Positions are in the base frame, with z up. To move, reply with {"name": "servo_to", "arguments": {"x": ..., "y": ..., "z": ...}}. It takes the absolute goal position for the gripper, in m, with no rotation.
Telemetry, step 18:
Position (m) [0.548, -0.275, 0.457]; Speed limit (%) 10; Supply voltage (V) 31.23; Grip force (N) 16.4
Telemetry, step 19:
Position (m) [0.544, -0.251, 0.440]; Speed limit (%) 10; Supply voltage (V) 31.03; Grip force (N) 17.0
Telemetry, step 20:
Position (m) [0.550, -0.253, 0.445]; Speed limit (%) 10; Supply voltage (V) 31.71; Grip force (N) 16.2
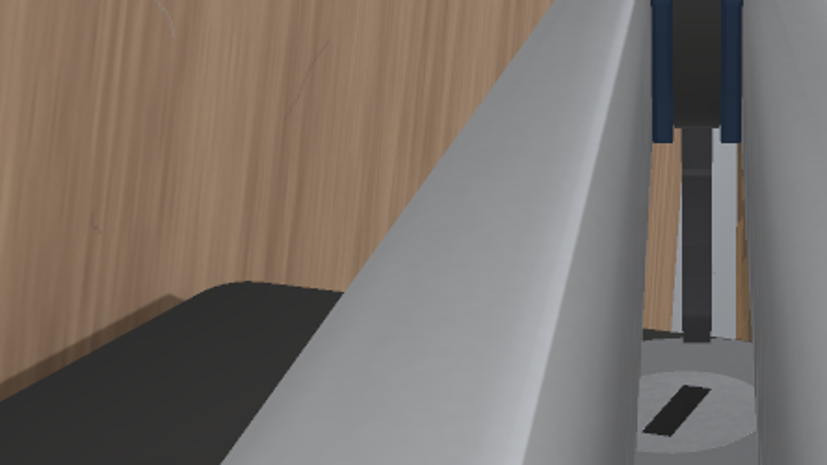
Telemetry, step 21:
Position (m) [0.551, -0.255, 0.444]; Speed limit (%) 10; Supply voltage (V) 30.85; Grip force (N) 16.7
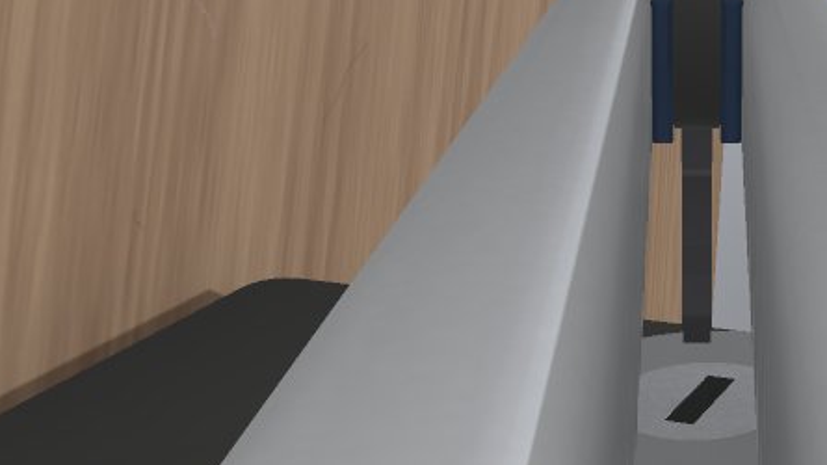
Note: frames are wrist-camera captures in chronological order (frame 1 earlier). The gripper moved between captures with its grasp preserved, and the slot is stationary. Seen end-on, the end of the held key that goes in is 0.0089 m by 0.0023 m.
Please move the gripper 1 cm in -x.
{"name": "servo_to", "arguments": {"x": 0.541, "y": -0.255, "z": 0.444}}
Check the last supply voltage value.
30.85 V
